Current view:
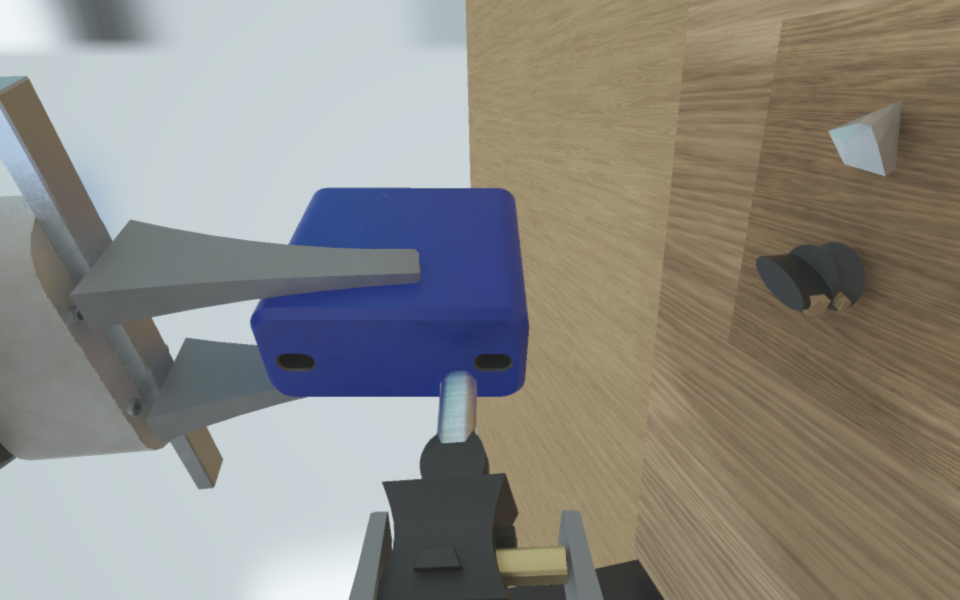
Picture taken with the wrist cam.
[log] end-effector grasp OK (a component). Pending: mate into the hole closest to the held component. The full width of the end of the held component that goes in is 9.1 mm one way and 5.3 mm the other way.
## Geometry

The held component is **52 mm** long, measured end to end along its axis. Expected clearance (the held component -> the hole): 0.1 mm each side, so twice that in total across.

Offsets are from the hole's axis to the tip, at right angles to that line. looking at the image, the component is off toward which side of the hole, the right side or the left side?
the left side
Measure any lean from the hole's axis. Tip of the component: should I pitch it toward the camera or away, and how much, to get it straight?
Away, 8°
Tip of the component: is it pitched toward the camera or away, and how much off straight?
Toward, 8°
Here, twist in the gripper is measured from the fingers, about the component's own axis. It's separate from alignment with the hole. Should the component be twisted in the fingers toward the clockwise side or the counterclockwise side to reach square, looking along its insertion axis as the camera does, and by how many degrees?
the clockwise side, 10 degrees
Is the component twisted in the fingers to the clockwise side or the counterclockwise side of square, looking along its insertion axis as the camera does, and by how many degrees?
the counterclockwise side, 10 degrees
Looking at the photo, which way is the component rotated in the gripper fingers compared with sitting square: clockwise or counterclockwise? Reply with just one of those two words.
counterclockwise
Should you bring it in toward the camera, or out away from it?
Out away from it
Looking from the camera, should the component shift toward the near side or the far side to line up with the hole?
Far side
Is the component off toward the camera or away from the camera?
toward the camera
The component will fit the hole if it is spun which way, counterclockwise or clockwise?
clockwise
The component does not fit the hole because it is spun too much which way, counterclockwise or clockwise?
counterclockwise
